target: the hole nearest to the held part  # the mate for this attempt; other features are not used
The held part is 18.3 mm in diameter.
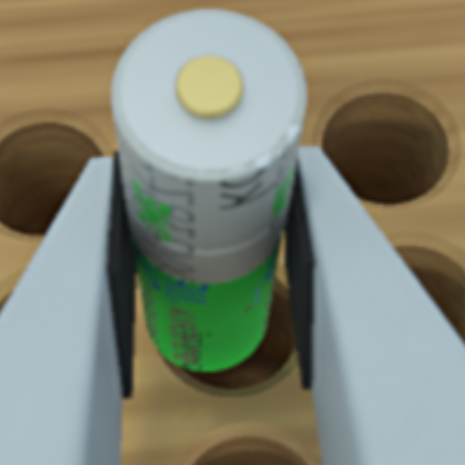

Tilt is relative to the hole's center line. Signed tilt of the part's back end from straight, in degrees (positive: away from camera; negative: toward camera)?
-1.6°
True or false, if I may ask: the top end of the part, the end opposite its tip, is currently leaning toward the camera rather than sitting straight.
True
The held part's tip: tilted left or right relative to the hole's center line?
Left
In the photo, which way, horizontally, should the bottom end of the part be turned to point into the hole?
Right
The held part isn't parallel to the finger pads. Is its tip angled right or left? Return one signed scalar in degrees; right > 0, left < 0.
-1.5
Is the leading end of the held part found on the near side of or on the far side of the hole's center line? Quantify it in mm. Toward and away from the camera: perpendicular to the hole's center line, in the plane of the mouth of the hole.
Far side, 0.7 mm
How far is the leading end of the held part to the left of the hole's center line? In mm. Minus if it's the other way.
3.7
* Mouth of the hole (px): (231, 320)
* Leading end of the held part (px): (206, 312)
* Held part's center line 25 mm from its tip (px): (206, 249)
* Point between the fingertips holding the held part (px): (207, 208)
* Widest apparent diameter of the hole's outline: 137 px
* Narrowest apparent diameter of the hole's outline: 128 px
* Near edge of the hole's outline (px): (234, 386)
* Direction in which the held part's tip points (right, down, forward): [0.00, 0.36, 0.93]
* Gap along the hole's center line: 1.9 mm
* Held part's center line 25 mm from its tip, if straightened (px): (201, 244)
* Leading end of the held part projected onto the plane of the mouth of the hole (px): (206, 316)
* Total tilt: 2.2°
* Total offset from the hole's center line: 3.8 mm
